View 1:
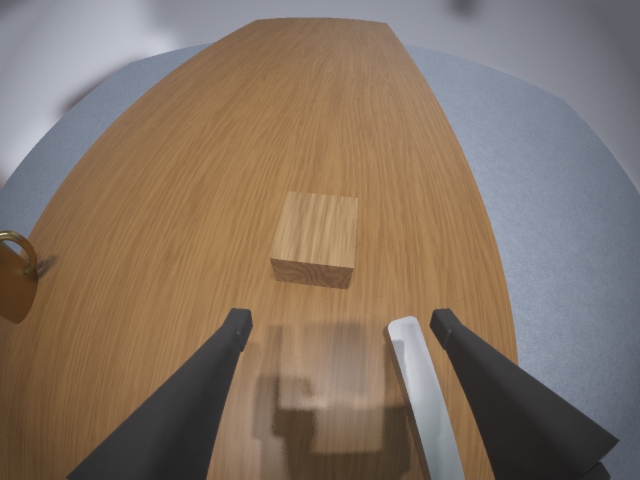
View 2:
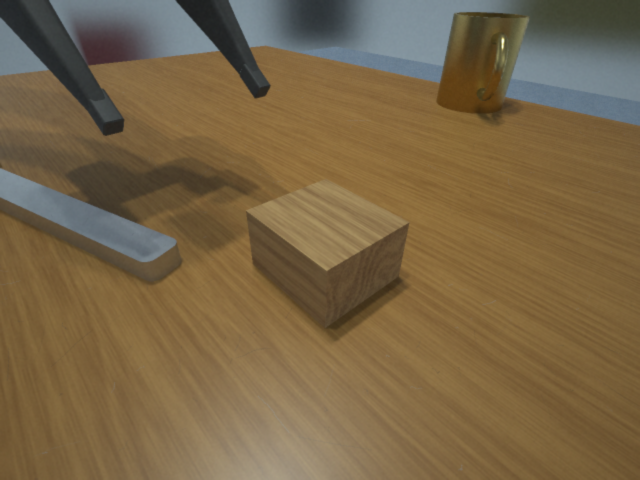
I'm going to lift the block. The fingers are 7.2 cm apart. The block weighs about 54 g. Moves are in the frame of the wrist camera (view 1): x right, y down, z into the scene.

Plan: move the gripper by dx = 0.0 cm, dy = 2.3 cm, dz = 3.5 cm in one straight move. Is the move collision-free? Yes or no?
Yes
